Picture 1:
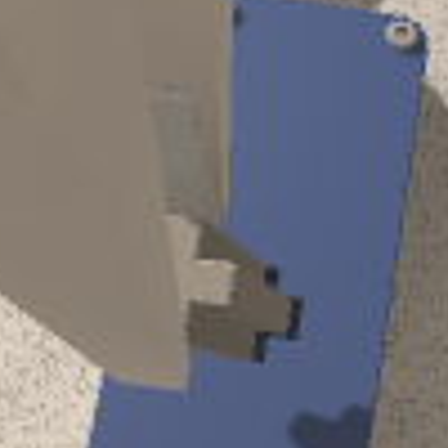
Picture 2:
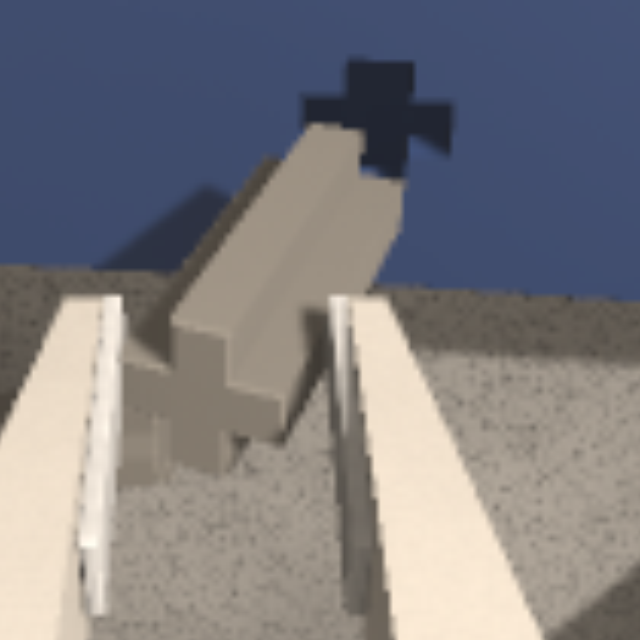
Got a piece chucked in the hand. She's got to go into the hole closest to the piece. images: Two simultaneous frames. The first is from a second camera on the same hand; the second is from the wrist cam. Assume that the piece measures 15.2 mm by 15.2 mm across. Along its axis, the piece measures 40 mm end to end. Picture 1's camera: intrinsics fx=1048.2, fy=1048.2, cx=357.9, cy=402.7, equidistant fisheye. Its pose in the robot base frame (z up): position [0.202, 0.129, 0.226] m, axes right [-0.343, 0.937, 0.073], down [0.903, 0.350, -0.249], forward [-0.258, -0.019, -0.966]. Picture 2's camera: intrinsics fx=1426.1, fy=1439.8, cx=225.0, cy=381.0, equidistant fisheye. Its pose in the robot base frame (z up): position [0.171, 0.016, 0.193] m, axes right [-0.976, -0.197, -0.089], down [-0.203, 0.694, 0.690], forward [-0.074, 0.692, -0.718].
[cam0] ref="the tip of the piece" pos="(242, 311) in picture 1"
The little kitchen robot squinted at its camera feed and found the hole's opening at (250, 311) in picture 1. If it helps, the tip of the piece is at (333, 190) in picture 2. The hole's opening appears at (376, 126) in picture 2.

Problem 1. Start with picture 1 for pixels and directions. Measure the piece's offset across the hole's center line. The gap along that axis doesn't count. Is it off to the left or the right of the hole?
left
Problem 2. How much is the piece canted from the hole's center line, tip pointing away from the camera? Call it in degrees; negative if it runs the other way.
13
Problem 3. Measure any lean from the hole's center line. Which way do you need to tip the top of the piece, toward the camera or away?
away
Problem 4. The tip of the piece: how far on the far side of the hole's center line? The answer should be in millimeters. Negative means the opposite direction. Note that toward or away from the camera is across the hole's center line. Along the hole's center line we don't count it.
-4.3
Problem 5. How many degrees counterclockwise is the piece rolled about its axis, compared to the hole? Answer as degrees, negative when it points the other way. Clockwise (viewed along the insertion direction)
0
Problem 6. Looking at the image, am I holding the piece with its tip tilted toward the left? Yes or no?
No
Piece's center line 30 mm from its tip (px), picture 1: (194, 288)
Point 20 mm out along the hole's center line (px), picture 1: (247, 268)
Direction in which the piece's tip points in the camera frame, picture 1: [0.10, 0.01, 0.99]
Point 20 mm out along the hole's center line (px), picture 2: (375, 235)
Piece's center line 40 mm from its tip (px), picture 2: (198, 402)
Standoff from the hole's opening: 12.8 mm
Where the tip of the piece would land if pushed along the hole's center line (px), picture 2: (337, 123)
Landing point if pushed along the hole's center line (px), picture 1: (245, 336)
